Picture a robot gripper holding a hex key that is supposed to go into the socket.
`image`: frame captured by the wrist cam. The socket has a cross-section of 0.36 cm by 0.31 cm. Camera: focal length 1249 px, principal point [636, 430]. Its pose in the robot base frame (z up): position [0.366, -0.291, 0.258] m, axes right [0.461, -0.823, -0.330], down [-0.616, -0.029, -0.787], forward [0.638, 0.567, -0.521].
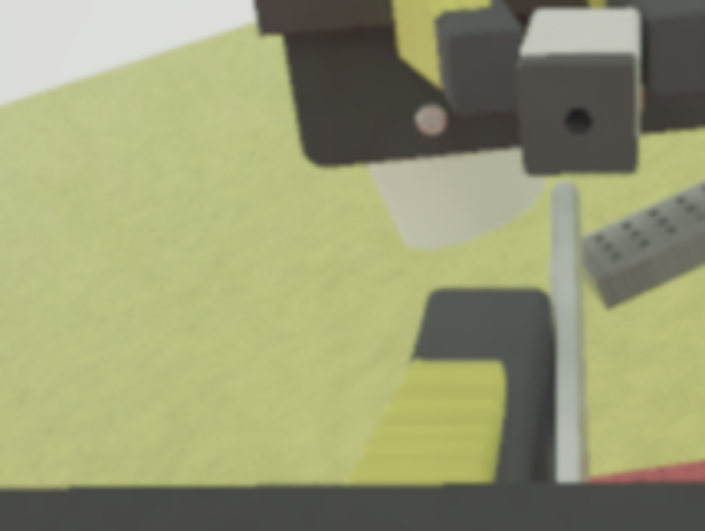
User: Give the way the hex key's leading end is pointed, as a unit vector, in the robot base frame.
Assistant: [0.85, 0.53, 0.02]
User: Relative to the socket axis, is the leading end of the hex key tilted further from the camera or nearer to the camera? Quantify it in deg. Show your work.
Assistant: If it were straight, the hex key would be seen about 22° from end-on
It's seen about 23° from end-on
Its tail end leans 23 - 22 = 1° further from the camera, so its leading end points nearer to the camera
Answer: nearer, 1°
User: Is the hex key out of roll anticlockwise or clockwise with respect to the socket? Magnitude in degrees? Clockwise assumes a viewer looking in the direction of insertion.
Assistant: Unclear from this view: somewhere between 13° clockwise and 18° anticlockwise. A closer look or another angle would help.
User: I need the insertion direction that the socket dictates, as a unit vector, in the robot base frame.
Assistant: [0.87, 0.48, -0.02]
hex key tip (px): [565, 192]
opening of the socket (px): [578, 121]
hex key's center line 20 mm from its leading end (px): [566, 279]
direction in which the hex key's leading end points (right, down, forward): [-0.05, -0.55, 0.83]
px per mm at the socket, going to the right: 8.4
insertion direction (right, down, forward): [0.01, -0.54, 0.84]
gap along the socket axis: 22.8 mm
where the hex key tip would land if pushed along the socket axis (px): [577, 121]
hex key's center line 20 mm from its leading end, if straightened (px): [552, 275]
